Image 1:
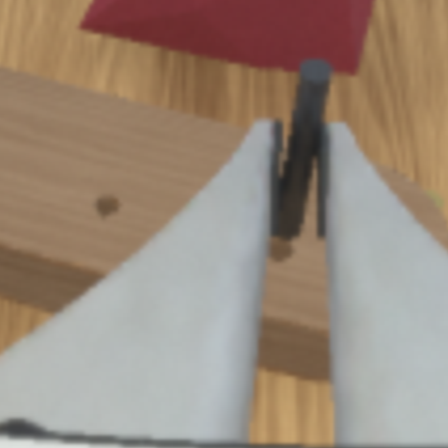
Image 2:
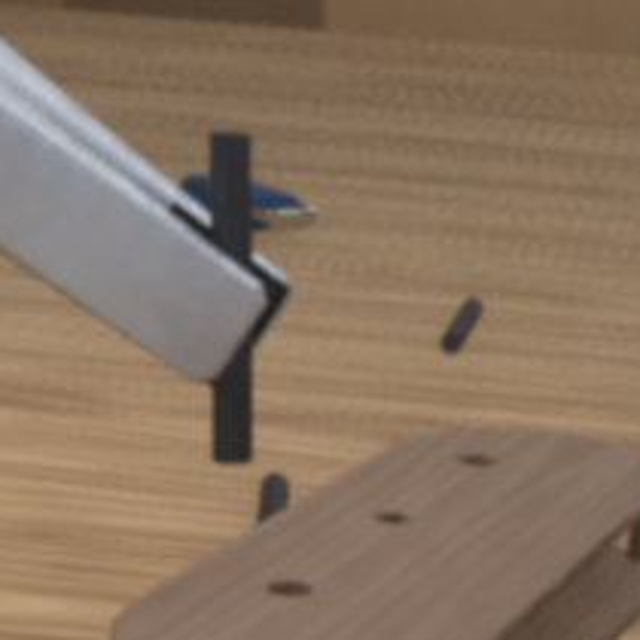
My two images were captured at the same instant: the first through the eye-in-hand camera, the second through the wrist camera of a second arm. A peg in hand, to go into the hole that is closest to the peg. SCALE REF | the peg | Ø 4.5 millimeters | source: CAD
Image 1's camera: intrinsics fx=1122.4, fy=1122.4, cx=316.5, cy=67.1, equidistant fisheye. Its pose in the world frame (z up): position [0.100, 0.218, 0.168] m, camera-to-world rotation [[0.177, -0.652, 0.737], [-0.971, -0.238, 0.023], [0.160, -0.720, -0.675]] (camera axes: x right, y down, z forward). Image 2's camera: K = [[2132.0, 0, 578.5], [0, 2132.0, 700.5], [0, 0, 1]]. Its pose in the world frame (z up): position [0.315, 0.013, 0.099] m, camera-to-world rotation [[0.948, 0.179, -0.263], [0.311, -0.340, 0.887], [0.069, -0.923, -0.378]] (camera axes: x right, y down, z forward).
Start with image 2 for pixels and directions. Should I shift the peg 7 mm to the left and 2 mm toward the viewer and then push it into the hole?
No. That move goes the wrong way. Swing the peg's upper end 2° toward the viewer, pivoting on its lower end. Shift the peg 7 mm to the right and 2 mm toward the viewer. Then slide it straight in.
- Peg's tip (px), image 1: (287, 228)
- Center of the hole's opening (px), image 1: (277, 248)
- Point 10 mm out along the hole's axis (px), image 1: (285, 212)
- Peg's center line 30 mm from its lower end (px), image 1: (311, 96)
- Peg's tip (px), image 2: (232, 459)
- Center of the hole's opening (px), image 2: (289, 589)
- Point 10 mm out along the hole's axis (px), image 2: (291, 504)
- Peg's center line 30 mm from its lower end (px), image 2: (230, 184)
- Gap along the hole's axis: 14 mm
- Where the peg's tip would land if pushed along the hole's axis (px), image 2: (231, 581)
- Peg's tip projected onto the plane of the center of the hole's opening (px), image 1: (275, 281)
